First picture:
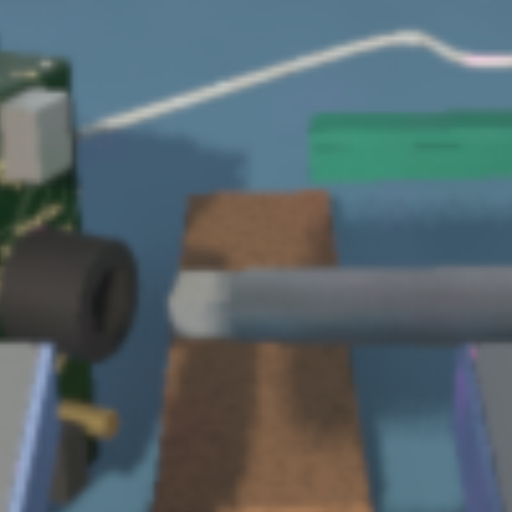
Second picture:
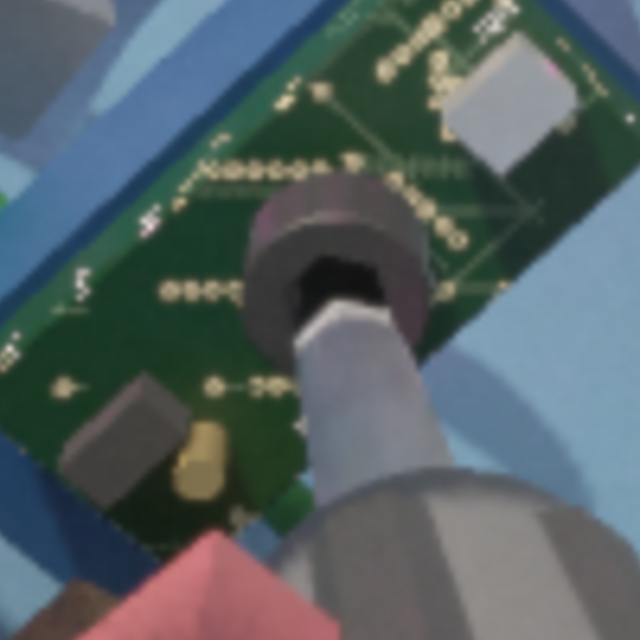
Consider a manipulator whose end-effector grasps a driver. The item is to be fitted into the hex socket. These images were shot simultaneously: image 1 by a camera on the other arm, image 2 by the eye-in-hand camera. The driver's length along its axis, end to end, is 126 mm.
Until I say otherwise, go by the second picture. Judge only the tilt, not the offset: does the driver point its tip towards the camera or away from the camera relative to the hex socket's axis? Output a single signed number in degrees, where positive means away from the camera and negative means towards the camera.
13
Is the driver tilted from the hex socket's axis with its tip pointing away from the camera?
yes
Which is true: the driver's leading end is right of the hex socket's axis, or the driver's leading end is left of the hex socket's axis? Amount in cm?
0.14 cm right
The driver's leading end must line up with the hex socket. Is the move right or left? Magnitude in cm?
0.14 cm left
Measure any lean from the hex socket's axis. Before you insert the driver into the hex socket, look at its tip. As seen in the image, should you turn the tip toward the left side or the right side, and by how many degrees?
The right side, 3 degrees
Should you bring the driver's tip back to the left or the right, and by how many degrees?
The right, 3°
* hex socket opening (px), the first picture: (109, 301)
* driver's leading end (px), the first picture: (186, 305)
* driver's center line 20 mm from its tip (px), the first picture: (314, 307)
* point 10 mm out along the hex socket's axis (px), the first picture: (174, 313)
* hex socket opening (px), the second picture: (336, 303)
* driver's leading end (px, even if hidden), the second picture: (349, 350)
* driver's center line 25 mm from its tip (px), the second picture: (366, 411)
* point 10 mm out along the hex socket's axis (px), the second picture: (333, 346)
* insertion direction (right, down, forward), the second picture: [-0.16, -0.30, 0.94]
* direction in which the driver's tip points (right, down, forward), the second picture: [-0.24, -0.08, 0.97]
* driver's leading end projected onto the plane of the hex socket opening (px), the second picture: (351, 300)
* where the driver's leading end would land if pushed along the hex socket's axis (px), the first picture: (112, 291)
